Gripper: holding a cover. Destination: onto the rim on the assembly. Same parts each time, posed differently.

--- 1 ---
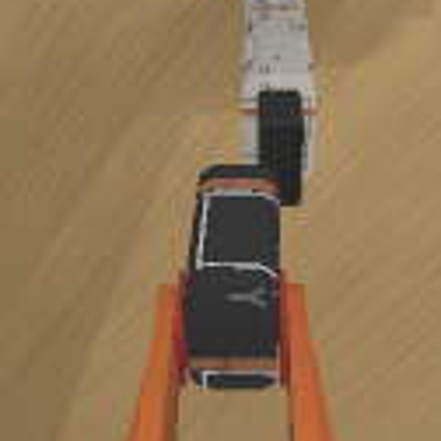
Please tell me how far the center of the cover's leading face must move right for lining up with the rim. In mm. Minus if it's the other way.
8.8

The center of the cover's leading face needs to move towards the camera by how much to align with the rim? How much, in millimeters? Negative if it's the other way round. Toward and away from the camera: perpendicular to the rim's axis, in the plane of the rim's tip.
6.7

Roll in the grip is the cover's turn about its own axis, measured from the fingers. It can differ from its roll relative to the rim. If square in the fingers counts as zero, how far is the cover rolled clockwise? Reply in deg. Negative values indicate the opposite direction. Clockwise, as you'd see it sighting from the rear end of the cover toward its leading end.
0

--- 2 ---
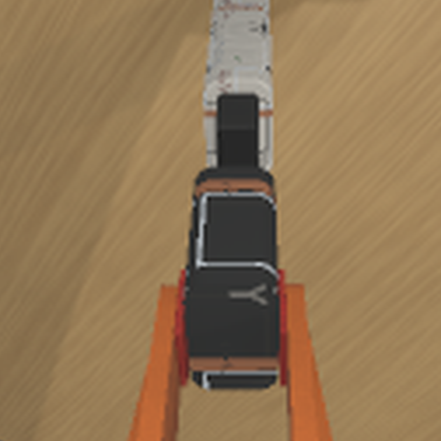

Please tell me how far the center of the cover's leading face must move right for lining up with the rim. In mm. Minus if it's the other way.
0.0

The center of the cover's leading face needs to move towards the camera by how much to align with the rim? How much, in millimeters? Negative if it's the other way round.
0.0

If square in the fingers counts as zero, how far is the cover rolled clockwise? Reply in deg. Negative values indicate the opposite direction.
0

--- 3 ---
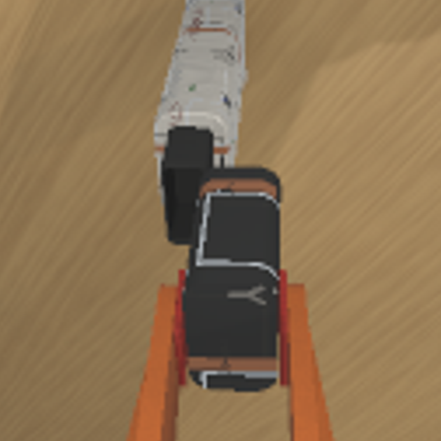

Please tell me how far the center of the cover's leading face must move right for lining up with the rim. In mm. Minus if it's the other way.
-12.1

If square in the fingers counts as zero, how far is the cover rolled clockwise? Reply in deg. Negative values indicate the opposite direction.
0

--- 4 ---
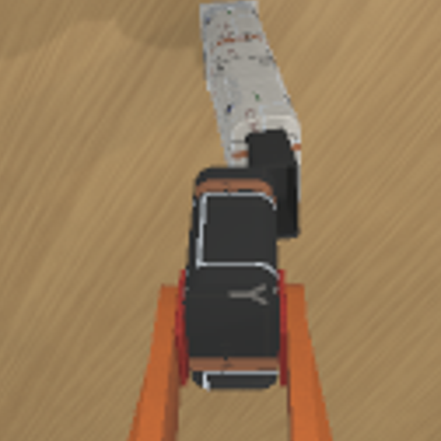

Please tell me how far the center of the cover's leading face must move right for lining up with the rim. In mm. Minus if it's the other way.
10.0

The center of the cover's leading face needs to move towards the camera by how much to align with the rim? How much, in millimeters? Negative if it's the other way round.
-7.5

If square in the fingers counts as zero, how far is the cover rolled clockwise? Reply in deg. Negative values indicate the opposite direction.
0

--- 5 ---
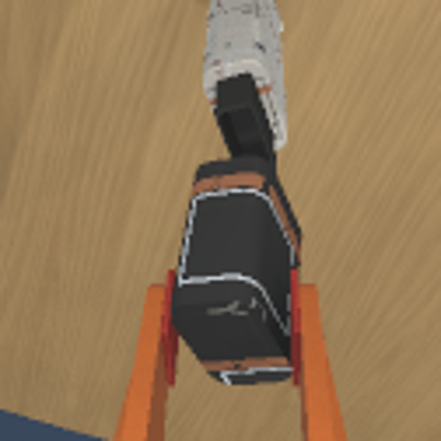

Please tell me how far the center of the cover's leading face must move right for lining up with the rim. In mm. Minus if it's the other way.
-0.9

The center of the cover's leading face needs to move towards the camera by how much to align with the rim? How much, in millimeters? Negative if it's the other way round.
-6.5

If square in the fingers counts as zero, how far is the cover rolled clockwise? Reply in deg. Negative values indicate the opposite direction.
-17

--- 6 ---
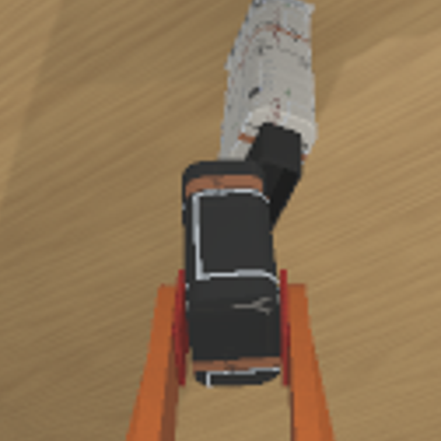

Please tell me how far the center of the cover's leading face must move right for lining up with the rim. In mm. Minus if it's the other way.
8.3

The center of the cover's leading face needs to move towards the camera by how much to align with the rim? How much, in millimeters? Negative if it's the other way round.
-2.0

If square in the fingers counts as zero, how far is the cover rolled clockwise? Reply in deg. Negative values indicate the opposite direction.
0
